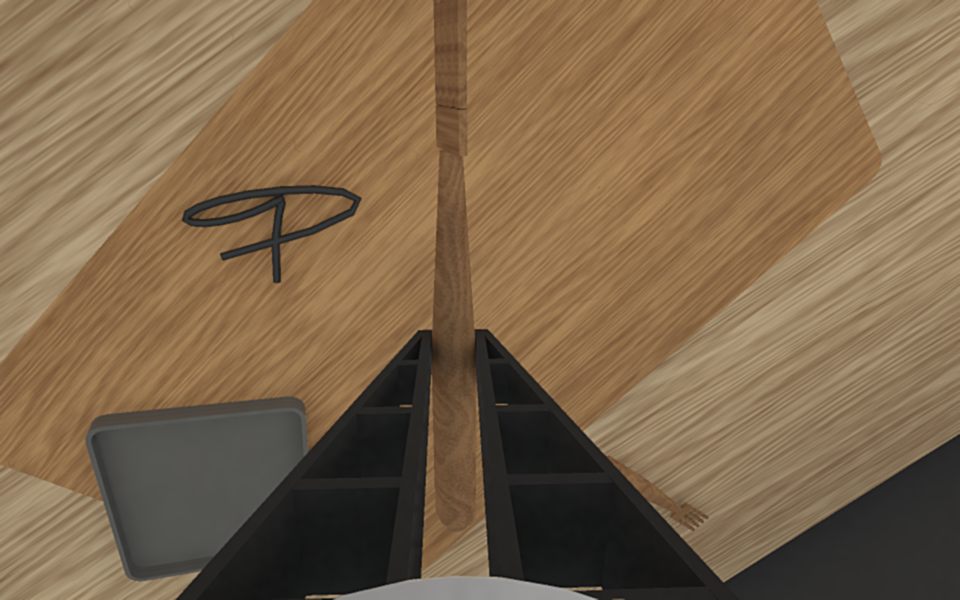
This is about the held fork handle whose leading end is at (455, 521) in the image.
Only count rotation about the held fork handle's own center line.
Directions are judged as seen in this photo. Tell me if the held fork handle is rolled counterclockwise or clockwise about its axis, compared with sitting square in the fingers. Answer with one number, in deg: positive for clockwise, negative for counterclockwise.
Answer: -17
